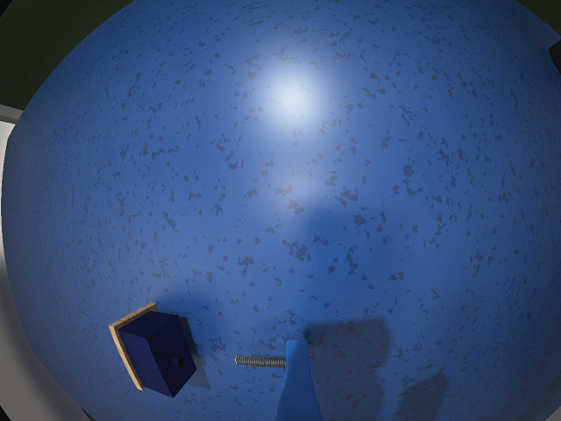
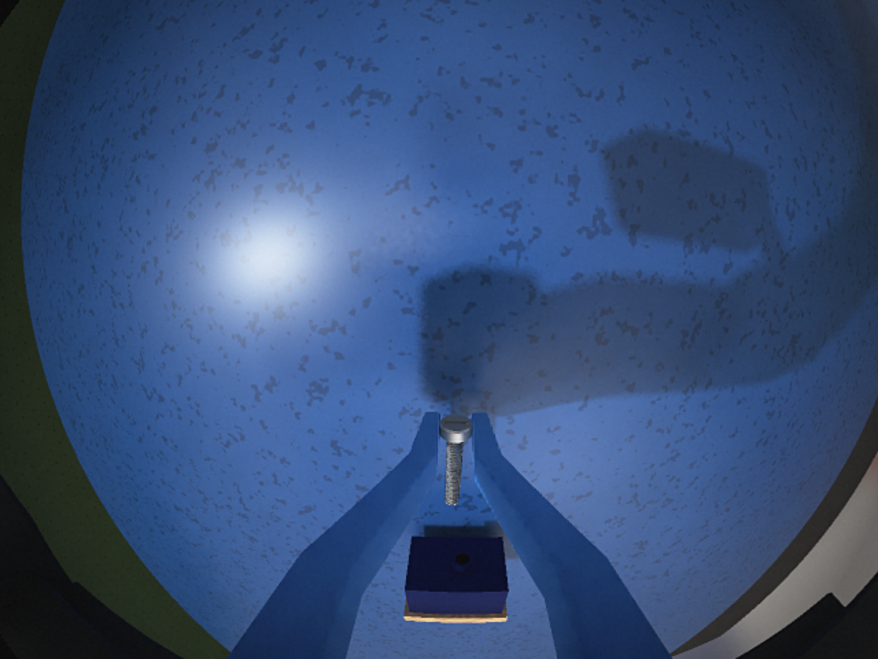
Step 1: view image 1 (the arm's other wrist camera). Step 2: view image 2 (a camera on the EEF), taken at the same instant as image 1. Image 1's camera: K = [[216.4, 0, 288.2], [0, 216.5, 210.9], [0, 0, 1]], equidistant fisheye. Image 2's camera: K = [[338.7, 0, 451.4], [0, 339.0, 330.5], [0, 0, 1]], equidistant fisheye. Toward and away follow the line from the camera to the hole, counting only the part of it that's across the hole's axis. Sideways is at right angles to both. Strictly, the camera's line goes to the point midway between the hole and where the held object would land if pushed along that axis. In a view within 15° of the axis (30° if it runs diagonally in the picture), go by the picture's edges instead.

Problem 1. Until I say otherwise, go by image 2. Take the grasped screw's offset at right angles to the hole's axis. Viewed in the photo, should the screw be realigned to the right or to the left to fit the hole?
Right
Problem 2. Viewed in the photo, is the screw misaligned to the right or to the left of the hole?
Left
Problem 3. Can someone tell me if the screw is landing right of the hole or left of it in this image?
It's landing left of it.
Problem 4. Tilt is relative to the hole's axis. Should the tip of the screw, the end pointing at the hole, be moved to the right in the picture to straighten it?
Yes
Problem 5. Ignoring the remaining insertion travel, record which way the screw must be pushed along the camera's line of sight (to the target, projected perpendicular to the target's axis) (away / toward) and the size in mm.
Toward, 4.8 mm
